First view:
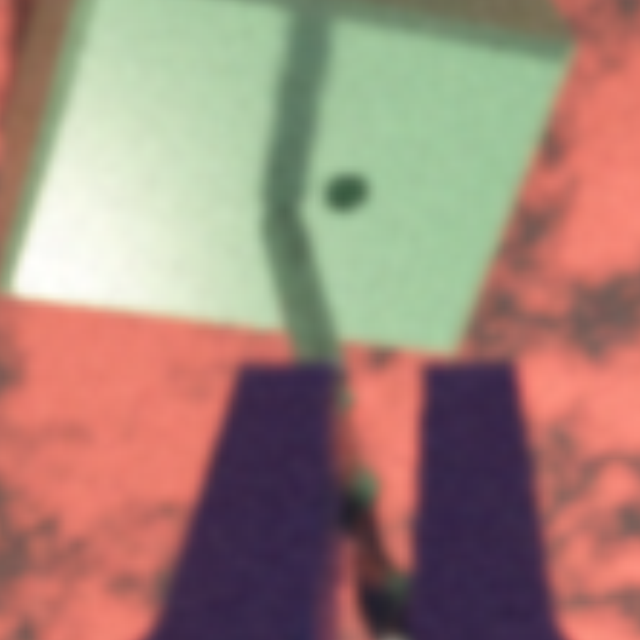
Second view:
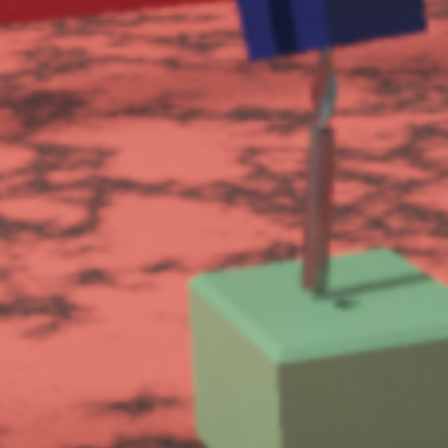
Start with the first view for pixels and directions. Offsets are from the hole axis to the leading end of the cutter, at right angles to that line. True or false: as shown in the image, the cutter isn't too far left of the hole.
False
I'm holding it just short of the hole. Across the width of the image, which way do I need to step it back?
To the right.
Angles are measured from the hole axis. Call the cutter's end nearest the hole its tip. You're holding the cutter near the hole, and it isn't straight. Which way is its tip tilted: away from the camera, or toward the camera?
away
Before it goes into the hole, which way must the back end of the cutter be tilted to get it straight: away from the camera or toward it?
The back end must be tilted 6° away from the camera.
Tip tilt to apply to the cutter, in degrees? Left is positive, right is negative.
-2°
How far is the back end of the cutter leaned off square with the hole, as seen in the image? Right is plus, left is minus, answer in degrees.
2°
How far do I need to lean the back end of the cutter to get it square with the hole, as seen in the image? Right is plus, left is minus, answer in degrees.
-2°
